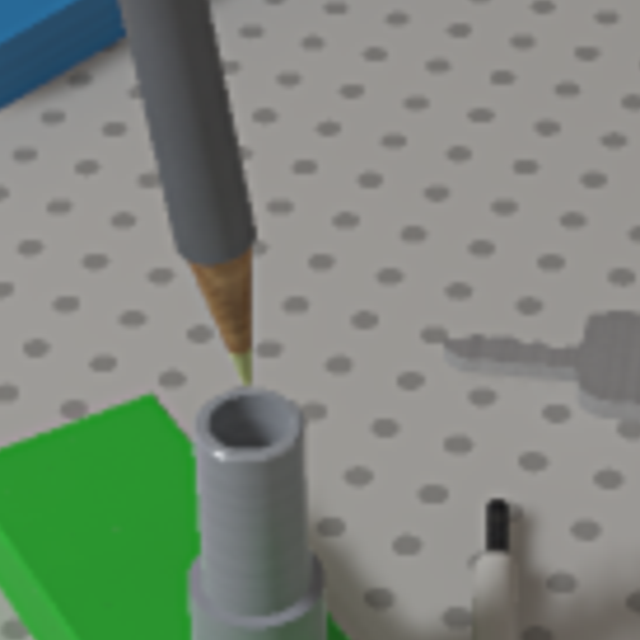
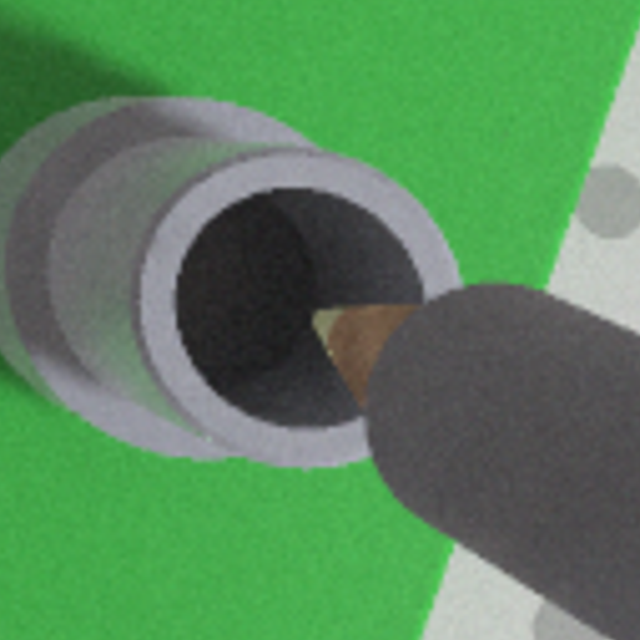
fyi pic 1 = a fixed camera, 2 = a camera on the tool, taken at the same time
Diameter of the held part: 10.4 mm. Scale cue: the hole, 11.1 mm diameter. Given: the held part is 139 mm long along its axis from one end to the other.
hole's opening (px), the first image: (249, 422)
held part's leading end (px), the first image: (247, 383)
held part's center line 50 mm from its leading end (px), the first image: (178, 67)
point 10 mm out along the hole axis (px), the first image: (246, 363)
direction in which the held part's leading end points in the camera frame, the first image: [0.20, 0.75, 0.63]
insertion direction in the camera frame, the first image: [0.07, 0.77, 0.64]
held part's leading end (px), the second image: (325, 321)
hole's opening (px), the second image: (302, 309)
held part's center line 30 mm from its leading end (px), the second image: (549, 441)
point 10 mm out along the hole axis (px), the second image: (346, 321)
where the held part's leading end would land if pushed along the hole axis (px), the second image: (297, 313)
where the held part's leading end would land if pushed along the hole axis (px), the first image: (249, 421)
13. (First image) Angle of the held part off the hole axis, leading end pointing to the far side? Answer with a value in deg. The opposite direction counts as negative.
0
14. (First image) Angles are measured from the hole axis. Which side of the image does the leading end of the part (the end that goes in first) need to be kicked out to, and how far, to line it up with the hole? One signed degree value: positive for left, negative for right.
7°
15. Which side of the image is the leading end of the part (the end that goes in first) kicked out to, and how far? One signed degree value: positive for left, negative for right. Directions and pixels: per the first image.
-7°
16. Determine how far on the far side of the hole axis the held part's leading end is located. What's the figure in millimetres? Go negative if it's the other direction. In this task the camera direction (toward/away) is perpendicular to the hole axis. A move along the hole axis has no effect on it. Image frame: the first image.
0.3
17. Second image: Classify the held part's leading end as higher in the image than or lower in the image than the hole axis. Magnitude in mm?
lower, 0.2 mm
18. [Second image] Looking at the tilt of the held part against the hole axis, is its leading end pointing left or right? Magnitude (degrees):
left, 5°
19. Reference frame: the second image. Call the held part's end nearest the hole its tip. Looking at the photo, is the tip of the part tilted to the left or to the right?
To the left.
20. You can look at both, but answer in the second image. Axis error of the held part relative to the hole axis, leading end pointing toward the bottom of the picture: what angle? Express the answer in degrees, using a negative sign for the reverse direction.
-6
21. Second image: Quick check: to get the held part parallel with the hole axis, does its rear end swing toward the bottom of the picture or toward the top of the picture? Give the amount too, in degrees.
up, 6°
